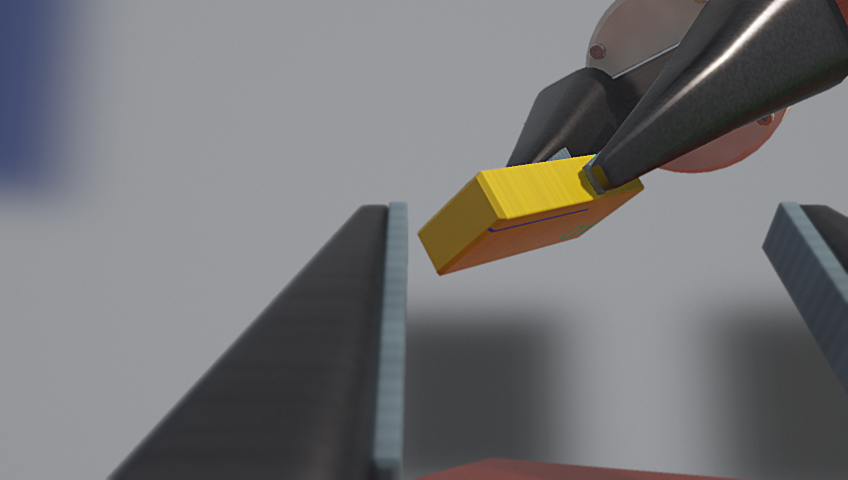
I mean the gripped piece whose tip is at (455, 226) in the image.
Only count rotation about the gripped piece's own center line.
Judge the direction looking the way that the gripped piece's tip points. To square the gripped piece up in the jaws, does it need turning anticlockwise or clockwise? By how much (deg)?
Anticlockwise, 15 deg

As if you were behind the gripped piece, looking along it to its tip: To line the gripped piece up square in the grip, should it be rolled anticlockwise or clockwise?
Anticlockwise

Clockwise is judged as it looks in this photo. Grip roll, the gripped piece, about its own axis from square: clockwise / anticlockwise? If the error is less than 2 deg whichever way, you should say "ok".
Anticlockwise

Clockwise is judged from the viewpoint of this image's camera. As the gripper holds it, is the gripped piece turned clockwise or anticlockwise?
Anticlockwise
